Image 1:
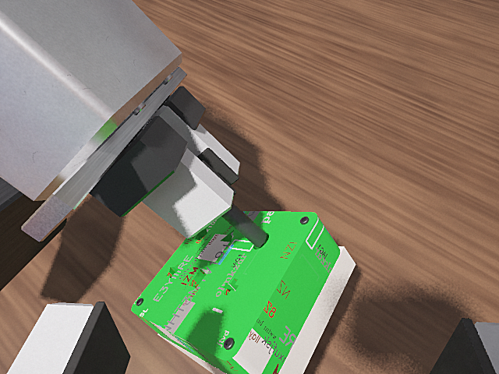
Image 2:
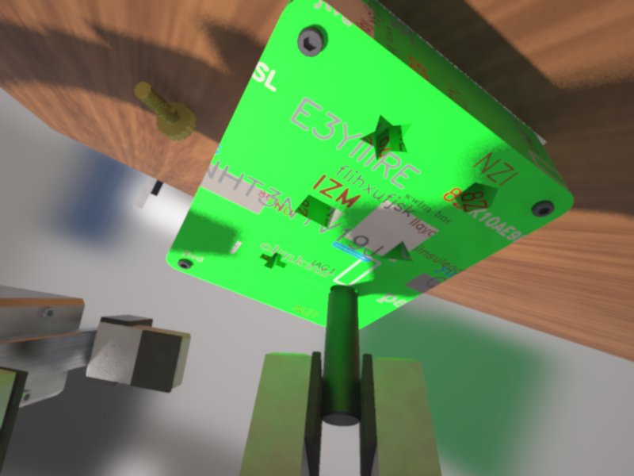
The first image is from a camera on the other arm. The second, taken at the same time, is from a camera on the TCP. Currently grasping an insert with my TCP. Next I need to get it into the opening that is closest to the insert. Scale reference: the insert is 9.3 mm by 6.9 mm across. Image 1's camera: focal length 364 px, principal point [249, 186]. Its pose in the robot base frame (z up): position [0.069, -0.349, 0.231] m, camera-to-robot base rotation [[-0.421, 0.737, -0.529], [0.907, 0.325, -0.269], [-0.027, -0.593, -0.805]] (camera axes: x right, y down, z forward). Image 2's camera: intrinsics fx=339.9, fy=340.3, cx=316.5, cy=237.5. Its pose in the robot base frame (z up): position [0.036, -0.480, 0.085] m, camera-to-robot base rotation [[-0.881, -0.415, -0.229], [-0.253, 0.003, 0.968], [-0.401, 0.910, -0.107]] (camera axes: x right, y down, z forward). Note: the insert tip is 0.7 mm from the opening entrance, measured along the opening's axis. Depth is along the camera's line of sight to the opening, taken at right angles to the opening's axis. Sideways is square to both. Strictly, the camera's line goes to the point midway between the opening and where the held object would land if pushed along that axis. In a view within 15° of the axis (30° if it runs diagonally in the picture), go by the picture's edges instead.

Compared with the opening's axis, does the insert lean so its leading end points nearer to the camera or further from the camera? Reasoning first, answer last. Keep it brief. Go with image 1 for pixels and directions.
If it were straight, the insert would be seen about 57° from end-on
It's seen about 63° from end-on
Its tail end leans 63 - 57 = 6° further from the camera, so its leading end points nearer to the camera
Answer: Nearer

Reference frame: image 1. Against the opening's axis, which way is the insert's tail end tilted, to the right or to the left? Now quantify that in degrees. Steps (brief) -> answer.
Leading end at [261, 240]
20 mm back along its center line: [230, 212]
If it were straight, that would be at [236, 209]
The difference has a component of 6.8 px to the left
At about 2.36 px/mm, that's 6.8 / 2.36 = 2.9 mm
Its tail end leans asin(2.9 / 20) = 8° that way, so its leading end points to the right
Answer: 8° left

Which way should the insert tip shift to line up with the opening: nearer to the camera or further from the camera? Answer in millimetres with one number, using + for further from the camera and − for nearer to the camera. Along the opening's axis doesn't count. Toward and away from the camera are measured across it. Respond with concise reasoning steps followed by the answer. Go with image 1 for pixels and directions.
Image 1: leading end at [261, 240], opening at [261, 241]
Image 2: leading end at [343, 294], opening at [344, 292]
Let g be the gap along the axis, d the offset away from image 1's camera, and s the offset to the right in image 1
s ≈ 0.3 mm
In image 1 it looks 0.2 mm out along the axis: 0.83 g + 0.55 d = 0.2
In image 2 it looks -0.4 mm across the axis (right is positive): 0.89 d + 0.46 s = -0.4
Solving: g = 0.6 mm, d = -0.6 mm
Answer: 0.6

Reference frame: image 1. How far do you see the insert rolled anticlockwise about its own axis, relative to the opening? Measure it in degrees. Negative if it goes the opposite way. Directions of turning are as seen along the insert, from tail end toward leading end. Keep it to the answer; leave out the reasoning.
35
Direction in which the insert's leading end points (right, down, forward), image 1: [0.68, 0.65, 0.34]
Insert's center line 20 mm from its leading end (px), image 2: [341, 351]
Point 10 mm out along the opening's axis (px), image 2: [343, 321]
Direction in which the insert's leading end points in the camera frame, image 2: [0.07, -0.62, 0.78]
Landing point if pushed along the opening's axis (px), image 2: [343, 293]
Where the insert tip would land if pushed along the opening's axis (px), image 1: [262, 241]

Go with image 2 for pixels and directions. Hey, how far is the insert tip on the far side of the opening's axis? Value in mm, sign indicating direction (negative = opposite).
0.6
